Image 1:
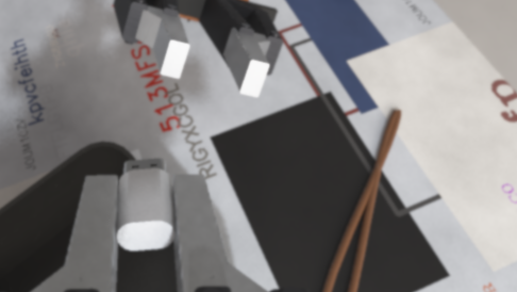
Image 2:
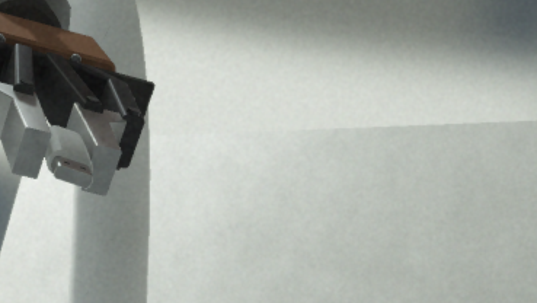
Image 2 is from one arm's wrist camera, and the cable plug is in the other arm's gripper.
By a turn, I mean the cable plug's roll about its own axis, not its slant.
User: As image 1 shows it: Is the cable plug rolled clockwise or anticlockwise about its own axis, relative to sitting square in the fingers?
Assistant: Anticlockwise
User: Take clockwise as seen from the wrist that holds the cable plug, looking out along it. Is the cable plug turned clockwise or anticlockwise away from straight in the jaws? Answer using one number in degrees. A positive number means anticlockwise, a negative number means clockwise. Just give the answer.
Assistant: 4.9
